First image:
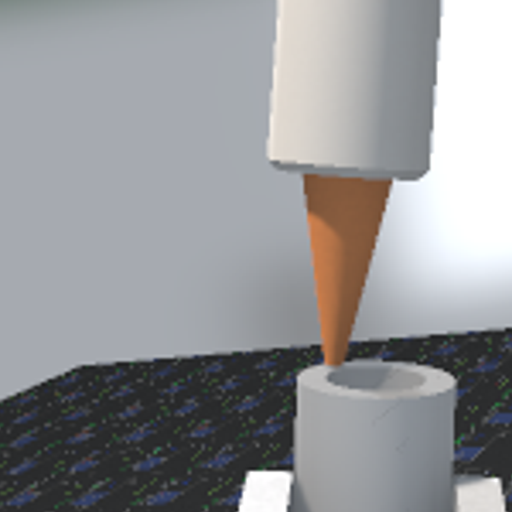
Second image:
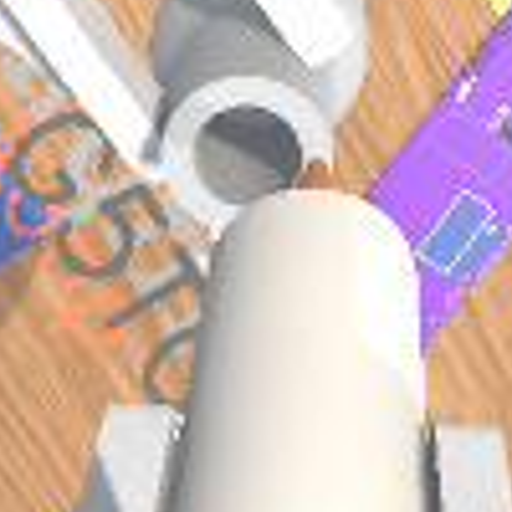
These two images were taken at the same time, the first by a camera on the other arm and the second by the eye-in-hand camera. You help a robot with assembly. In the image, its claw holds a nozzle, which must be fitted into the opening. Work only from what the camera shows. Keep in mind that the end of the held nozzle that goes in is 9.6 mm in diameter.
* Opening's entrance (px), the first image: (376,378)
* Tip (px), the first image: (333,364)
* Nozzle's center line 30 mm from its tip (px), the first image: (355,77)
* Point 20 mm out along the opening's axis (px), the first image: (382,179)
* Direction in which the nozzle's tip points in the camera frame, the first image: [-0.07, 1.00, 0.02]
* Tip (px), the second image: (317,168)
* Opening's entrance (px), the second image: (247,156)
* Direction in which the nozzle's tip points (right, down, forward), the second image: [0.02, -0.30, 0.95]
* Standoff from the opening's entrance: 0.2 mm
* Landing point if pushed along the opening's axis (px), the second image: (317,167)
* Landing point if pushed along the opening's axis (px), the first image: (333,366)
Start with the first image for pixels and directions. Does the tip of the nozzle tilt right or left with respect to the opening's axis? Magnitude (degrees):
Left, 2.5°
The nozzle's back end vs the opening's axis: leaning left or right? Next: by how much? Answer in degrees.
Right, 2.5°
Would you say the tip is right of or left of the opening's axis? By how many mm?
Left, 4.4 mm
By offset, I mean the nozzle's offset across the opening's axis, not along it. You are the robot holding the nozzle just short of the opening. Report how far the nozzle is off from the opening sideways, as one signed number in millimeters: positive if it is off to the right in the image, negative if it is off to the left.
-4.4 mm
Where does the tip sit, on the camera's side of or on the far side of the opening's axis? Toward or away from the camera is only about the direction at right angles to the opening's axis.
Far side
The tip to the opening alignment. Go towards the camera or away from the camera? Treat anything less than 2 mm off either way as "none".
Towards
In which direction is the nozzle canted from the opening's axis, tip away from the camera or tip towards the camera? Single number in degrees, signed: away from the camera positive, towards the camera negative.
-1.0
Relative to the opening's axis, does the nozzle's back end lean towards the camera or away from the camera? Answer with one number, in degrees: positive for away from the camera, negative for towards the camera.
+1.0
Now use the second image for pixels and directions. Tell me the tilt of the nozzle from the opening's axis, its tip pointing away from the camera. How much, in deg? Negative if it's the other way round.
-2.4
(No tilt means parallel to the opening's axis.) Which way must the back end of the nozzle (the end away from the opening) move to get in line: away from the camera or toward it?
Toward it
